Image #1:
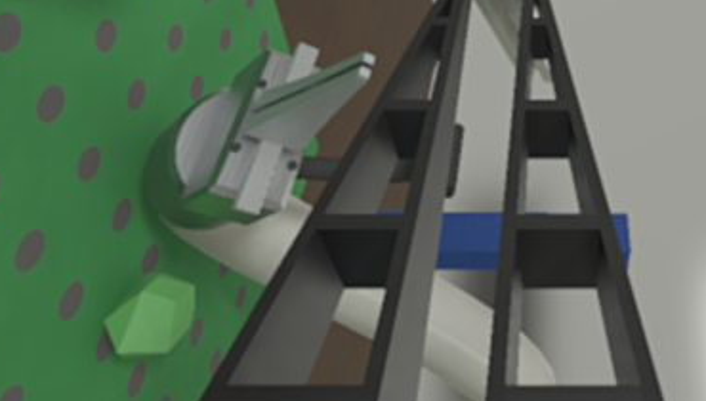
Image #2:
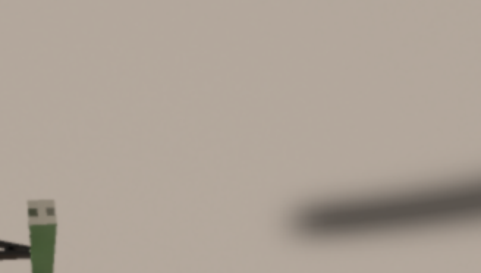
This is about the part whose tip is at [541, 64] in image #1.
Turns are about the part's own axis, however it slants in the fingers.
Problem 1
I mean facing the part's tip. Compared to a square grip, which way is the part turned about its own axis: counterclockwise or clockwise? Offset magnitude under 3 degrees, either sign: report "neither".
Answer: Counterclockwise
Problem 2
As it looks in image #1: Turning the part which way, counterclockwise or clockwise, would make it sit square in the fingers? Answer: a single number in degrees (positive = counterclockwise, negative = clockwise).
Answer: 9
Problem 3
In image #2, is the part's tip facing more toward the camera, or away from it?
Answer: Toward
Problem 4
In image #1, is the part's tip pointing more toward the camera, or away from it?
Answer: Away
